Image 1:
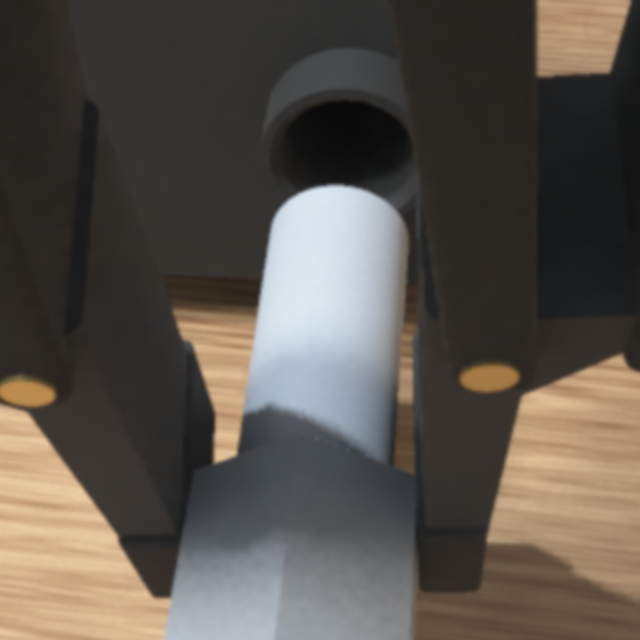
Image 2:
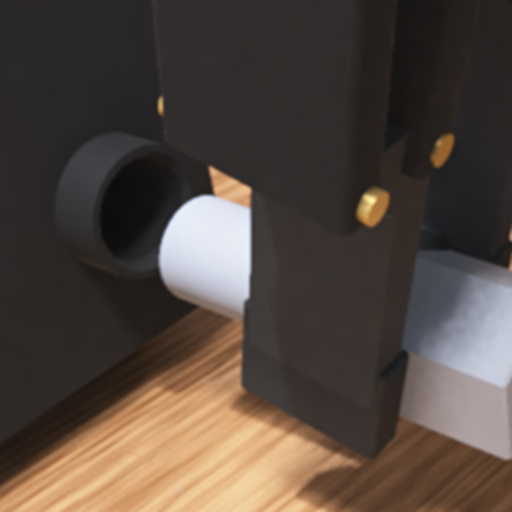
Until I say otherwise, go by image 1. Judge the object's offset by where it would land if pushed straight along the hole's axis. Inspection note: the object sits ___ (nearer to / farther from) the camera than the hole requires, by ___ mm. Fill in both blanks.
Farther from, 3.9 mm

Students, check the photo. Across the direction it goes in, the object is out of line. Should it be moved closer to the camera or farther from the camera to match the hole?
Closer
